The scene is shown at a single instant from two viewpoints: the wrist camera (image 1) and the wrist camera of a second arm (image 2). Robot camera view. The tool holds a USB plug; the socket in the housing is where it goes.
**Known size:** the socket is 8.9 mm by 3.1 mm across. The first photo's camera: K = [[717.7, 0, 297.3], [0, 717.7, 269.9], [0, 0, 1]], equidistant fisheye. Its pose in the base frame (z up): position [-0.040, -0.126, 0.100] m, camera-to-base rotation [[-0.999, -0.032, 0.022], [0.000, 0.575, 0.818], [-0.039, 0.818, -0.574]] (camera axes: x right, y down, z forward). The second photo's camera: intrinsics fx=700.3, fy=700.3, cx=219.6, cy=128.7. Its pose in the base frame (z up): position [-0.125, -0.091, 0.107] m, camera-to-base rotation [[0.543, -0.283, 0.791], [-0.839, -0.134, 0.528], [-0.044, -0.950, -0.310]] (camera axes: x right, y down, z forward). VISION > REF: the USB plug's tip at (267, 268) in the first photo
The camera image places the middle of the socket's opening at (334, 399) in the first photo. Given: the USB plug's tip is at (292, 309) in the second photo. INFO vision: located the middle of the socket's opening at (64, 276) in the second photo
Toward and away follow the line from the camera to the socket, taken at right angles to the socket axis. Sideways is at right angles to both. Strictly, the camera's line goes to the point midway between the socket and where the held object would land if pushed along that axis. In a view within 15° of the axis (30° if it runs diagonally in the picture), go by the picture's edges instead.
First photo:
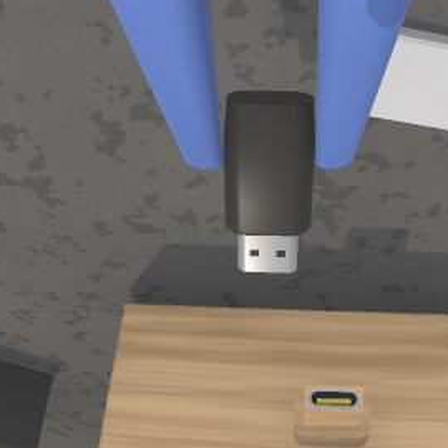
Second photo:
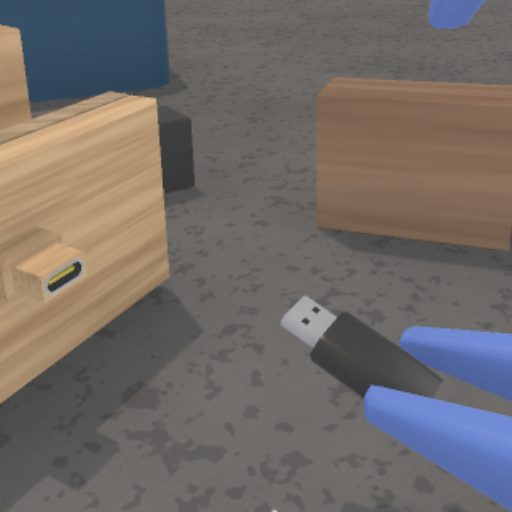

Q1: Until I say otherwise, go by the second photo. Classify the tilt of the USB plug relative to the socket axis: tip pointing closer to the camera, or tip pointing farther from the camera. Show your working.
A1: If it were straight, the USB plug would be seen about 67° from end-on
It's seen about 80° from end-on
Its back end leans 80 - 67 = 13° farther from the camera, so its tip points closer to the camera
Final answer: Closer
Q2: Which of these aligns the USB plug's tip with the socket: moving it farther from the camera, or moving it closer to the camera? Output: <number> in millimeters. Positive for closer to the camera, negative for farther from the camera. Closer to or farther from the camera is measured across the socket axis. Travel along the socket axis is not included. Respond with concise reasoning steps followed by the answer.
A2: The second photo: tip at (292, 309), socket at (64, 276)
The first photo: tip at (267, 268), socket at (334, 399)
Let g be the gap along the axis, d the offset away from the second photo's camera, and s the offset downward in the second photo
s ≈ -6.6 mm
In the second photo it looks 37.7 mm out along the axis: 0.75 g + 0.66 d + 0.02 s = 37.7
In the first photo it looks -11.3 mm across the axis (right is positive): -0.84 d + 0.54 s = -11.3
Solving: g = 42.3 mm, d = 9.2 mm
Final answer: 9.2
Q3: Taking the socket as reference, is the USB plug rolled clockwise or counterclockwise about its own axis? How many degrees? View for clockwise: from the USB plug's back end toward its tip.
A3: Counterclockwise, 2°
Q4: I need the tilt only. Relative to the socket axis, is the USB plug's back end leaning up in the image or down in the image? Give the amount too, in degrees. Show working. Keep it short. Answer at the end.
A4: Tip at (292, 309)
20 mm back along its center line: (396, 382)
If it were straight, that would be at (407, 344)
The difference has a component of 40.1 px down in the image
At about 6.59 px/mm, that's 40.1 / 6.59 = 6.1 mm
Its back end leans asin(6.1 / 20) = 18° that way, so its tip points up in the image
Final answer: Down, 18°
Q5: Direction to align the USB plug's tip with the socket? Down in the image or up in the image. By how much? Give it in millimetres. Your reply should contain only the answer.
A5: Down, 6.6 mm
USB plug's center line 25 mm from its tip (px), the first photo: (270, 101)
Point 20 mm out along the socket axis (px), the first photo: (339, 349)
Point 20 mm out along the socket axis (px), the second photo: (147, 304)
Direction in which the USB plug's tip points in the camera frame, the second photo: [-0.79, -0.48, 0.39]
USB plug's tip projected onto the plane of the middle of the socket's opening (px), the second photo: (105, 252)
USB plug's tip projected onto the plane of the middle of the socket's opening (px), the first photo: (275, 395)
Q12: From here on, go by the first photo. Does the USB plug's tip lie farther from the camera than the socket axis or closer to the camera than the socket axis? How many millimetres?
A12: Farther, 0.5 mm
